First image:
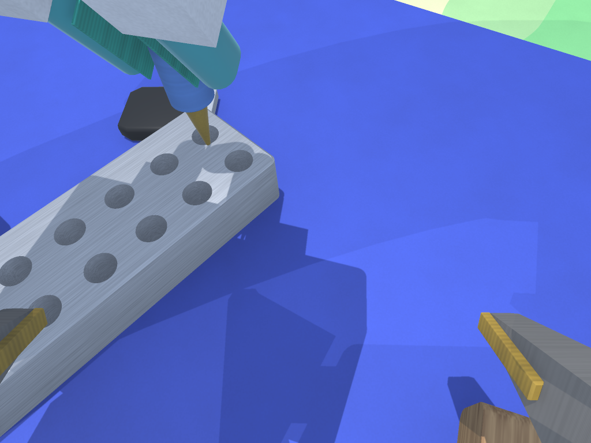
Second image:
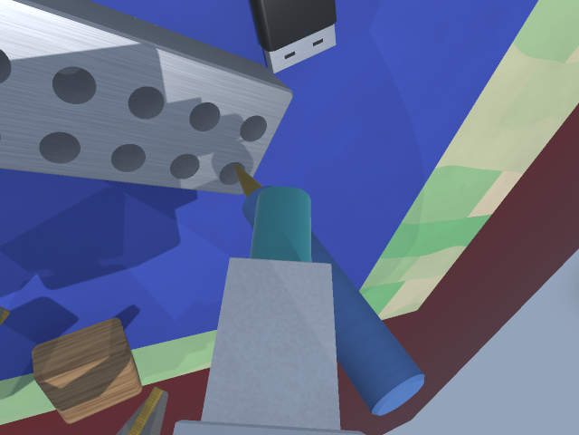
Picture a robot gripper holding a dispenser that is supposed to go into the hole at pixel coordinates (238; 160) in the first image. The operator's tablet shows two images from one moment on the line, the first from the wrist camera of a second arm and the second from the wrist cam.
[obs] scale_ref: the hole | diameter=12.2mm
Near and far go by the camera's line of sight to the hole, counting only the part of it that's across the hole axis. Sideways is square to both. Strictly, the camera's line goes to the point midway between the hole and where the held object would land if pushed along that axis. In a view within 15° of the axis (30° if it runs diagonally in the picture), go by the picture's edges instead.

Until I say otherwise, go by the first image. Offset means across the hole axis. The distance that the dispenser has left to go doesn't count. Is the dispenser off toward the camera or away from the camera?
away from the camera

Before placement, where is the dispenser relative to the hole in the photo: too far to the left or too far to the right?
It's too far to the left.

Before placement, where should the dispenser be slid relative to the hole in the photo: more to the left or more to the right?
It should be slid more to the right.
